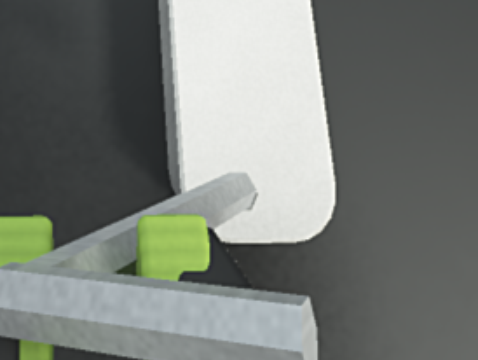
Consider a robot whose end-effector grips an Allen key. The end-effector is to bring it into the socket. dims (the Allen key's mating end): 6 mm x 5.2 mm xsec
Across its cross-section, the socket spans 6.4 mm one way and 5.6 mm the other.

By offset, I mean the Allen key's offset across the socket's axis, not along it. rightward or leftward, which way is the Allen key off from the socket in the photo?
leftward

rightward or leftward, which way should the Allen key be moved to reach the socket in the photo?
rightward

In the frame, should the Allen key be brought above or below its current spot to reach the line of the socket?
Below

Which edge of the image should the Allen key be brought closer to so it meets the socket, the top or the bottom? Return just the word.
bottom

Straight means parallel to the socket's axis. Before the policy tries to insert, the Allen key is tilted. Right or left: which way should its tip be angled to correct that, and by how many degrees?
Left, 26 degrees
